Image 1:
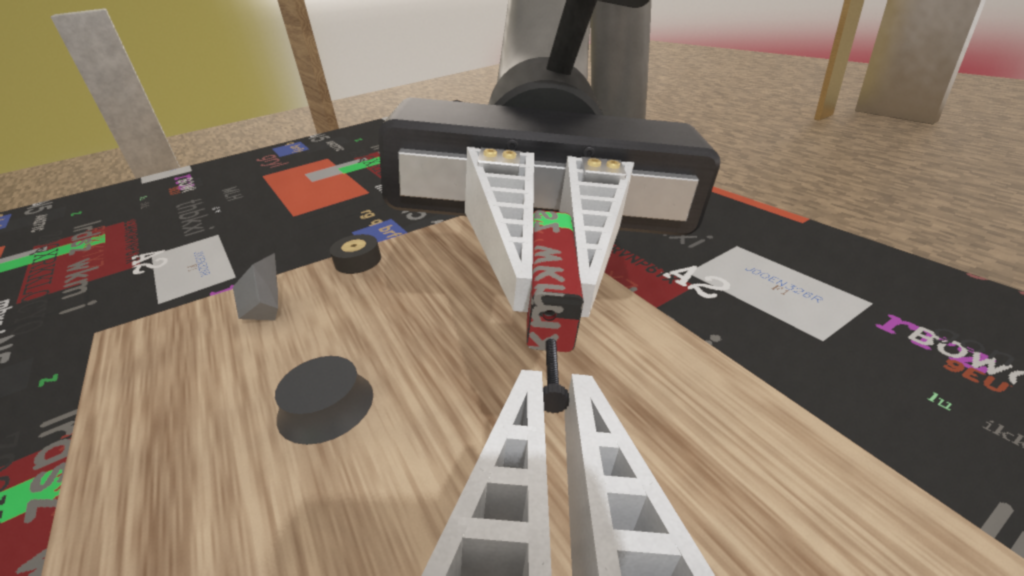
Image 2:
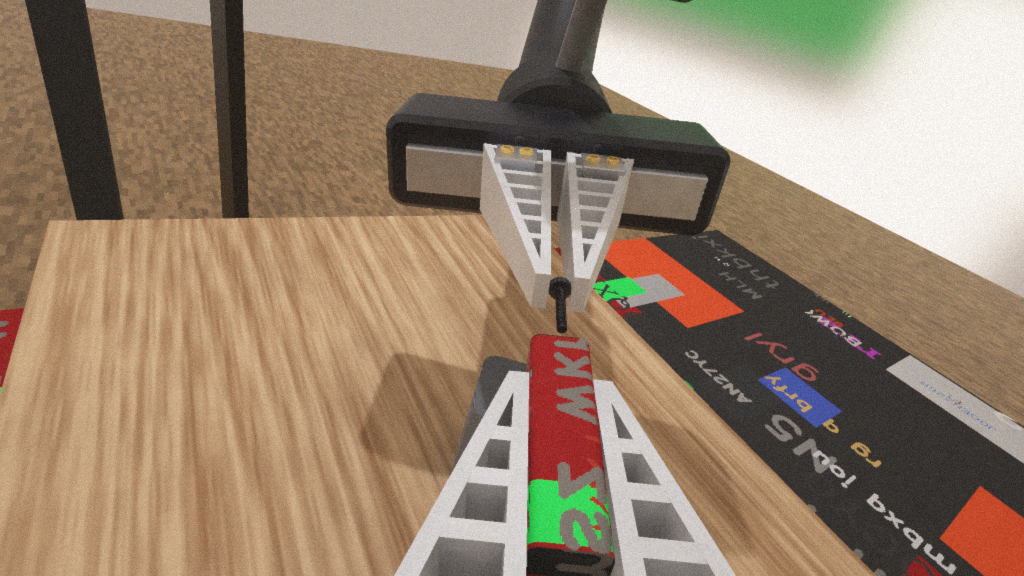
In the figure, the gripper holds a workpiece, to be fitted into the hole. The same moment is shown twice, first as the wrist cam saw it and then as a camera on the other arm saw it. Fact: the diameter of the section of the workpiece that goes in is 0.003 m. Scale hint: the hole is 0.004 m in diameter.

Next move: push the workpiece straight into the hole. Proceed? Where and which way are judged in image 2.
Yes. It's lined up and straight, so slide it straight in.
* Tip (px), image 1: [550, 342]
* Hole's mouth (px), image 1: [549, 315]
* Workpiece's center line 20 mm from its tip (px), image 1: [553, 397]
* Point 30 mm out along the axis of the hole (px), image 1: [553, 391]
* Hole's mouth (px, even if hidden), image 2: [563, 358]
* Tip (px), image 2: [561, 329]
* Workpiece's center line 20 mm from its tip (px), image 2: [559, 289]
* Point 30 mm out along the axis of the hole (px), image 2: [559, 292]
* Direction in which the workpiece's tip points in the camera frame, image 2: [-0.05, 0.55, -0.84]
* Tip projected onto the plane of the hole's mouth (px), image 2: [563, 358]
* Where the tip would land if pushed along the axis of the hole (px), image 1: [549, 315]
